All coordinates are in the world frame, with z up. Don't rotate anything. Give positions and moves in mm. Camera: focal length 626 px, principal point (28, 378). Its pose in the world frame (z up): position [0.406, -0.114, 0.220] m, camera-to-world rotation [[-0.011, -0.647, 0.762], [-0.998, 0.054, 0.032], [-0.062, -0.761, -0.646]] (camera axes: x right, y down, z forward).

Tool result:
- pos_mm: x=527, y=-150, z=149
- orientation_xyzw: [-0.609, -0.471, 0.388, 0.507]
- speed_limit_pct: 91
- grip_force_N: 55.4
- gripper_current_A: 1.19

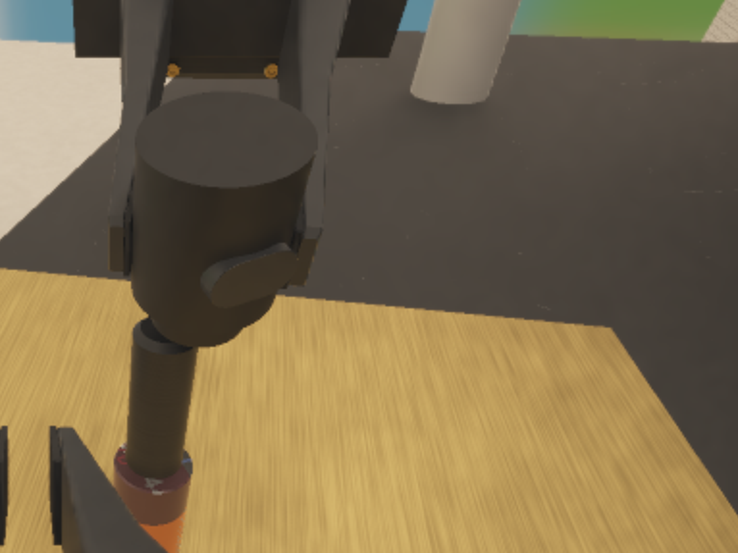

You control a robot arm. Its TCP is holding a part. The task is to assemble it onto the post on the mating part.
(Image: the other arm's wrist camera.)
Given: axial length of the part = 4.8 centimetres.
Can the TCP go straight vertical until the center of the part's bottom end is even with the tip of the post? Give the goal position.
x=527, y=-150, z=143
